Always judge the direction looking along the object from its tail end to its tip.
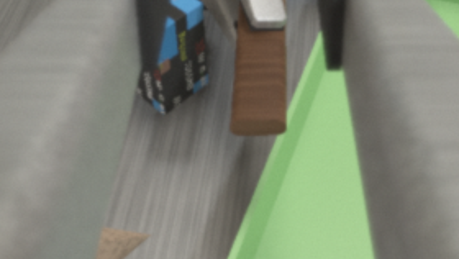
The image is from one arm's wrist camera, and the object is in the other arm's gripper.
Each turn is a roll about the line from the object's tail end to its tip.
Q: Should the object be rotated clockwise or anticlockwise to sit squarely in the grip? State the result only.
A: anticlockwise
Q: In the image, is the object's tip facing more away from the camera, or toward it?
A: toward
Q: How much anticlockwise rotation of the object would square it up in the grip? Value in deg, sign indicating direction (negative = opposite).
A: +16
